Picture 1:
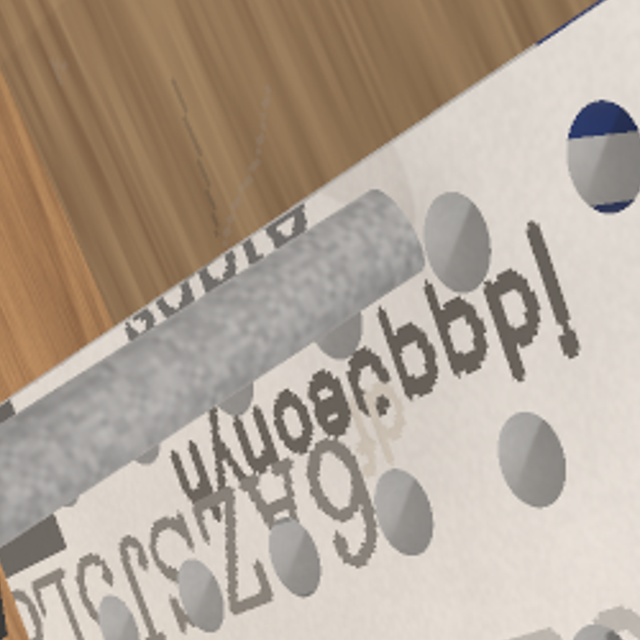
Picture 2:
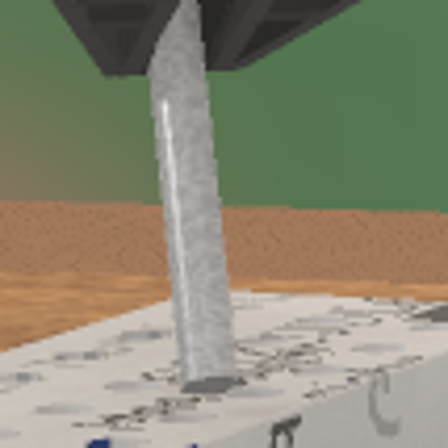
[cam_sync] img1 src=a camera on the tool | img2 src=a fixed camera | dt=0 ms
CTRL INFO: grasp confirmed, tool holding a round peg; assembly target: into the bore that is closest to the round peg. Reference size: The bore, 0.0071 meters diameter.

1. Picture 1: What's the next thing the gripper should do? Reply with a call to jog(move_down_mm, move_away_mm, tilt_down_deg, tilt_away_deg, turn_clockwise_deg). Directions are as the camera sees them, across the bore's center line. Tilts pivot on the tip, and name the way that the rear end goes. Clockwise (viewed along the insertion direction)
jog(1.4, -2.4, -21, -18, 0)
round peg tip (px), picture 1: (395, 231)
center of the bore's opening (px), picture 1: (456, 243)
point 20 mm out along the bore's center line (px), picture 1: (229, 280)
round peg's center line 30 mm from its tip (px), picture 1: (41, 459)
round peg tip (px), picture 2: (210, 385)
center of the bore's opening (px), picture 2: (187, 417)
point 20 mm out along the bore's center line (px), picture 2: (182, 241)
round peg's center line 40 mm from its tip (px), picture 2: (175, 57)
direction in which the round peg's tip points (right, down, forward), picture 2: [0.11, 0.89, -0.44]
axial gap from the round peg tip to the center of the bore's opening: 3.4 mm
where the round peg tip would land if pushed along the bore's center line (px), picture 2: (211, 415)
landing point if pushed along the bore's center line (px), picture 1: (431, 225)
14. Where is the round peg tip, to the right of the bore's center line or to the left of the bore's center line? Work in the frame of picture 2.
right
